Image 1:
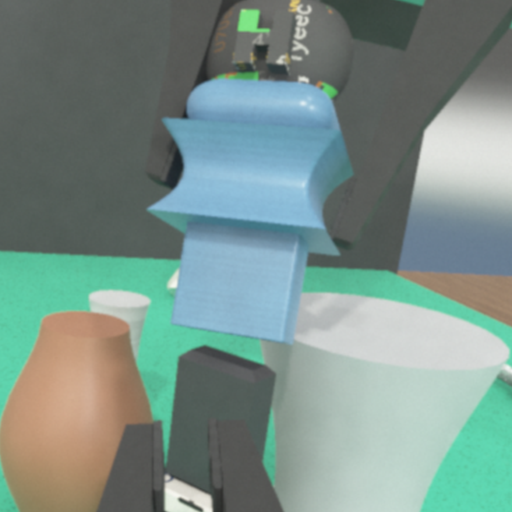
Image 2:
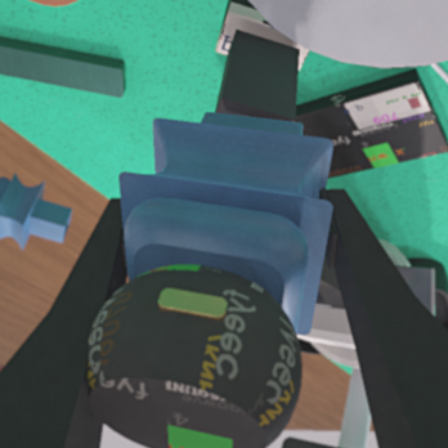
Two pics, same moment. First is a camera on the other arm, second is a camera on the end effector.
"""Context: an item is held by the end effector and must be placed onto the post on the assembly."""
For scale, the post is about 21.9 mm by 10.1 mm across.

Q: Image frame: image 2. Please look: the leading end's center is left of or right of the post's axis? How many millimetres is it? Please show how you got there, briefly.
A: Leading end at (251, 140), post at (252, 124)
Gap along the axis ≈ 5.8 mm
Pushed straight on, it lands at (253, 125)
Its miss has a component of 1.3 px right
Scale that way ≈ 3.49 px/mm
Offset = 1.3 / 3.49 = 0.4 mm
Final answer: Right, 0.4 mm
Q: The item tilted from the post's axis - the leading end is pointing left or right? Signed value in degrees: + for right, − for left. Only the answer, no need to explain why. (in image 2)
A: 4
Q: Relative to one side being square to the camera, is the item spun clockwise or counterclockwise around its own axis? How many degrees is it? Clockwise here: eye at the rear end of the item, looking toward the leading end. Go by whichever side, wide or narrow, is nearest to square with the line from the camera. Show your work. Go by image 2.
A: Across its leading end, its midline runs from (204, 134) to (300, 146)
Square to the camera, that would run from (204, 127) to (299, 153)
So it's rolled about 9° counterclockwise
Final answer: Counterclockwise, 9 degrees
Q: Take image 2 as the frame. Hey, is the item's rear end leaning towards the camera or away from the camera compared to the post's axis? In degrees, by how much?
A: Towards, 17 degrees
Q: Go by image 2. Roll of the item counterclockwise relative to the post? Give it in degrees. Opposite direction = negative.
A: 17
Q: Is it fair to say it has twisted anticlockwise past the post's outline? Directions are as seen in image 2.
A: Yes
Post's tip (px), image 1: (227, 357)
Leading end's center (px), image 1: (232, 334)
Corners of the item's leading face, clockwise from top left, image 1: (168, 323), (283, 342), (293, 345), (187, 327)
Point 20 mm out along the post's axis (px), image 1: (238, 276)
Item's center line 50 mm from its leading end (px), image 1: (266, 129)
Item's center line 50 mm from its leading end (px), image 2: (214, 276)
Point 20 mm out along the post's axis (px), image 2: (244, 181)
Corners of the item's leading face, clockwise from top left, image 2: (204, 110), (303, 122), (297, 169), (203, 156)
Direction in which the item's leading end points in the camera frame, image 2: [0.20, -0.49, 0.85]
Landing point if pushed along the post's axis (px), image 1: (229, 357)
